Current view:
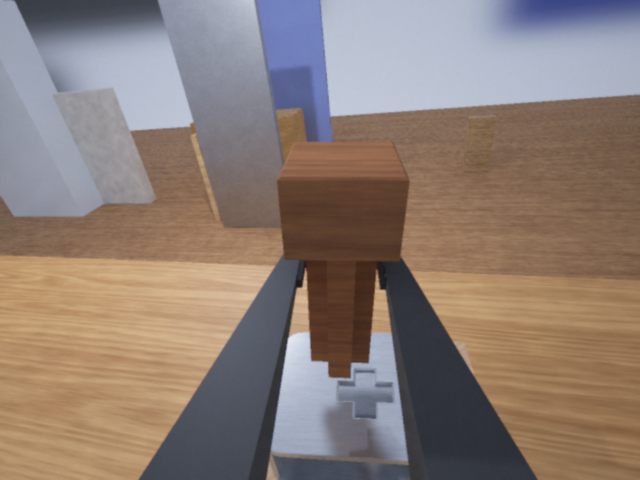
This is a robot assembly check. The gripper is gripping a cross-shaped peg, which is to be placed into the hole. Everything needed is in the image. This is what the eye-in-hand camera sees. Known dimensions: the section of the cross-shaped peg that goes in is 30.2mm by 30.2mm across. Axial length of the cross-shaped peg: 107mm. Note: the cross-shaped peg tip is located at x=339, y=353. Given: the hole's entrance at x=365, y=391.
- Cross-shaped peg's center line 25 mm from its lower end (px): x=340, y=319
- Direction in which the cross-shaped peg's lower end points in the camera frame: [0.02, 0.85, 0.53]
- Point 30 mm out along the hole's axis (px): x=362, y=355
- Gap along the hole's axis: 0.0276 m
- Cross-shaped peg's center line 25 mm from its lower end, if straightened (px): x=335, y=319
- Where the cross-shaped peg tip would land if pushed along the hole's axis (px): x=343, y=386

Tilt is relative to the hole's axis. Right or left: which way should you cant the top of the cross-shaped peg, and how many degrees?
Left, 5 degrees

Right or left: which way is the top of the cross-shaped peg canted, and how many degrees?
Right, 5 degrees

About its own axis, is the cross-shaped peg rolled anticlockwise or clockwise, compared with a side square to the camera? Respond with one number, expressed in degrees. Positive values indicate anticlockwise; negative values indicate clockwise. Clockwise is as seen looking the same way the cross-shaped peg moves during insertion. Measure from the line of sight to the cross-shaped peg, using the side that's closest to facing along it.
0

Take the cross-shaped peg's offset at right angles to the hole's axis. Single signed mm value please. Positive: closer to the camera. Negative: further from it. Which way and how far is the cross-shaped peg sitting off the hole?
-4.2

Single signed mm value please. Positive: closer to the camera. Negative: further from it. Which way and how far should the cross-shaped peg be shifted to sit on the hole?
4.2

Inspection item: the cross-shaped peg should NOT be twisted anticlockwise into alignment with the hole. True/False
True

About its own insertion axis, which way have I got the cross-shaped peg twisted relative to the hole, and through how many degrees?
Counterclockwise, through 3 degrees.

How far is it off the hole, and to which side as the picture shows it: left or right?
11.9 mm to the left

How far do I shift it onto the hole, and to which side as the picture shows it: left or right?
11.9 mm to the right
